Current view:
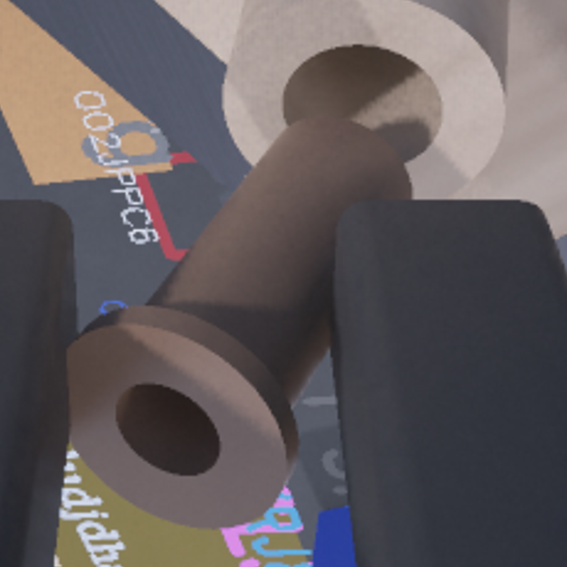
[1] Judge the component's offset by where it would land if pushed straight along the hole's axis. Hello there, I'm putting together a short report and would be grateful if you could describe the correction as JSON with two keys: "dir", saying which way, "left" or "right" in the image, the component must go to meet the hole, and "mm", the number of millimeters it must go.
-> {"dir": "right", "mm": 1}

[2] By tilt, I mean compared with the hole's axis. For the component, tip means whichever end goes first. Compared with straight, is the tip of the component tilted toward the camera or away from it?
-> The tip is tilted 7° away from the camera.

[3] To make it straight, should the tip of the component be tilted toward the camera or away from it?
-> The tip should be tilted 7° toward the camera.

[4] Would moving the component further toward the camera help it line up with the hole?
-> Yes

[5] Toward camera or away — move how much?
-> 4 mm toward the camera.

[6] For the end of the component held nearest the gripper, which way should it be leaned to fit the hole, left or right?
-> right
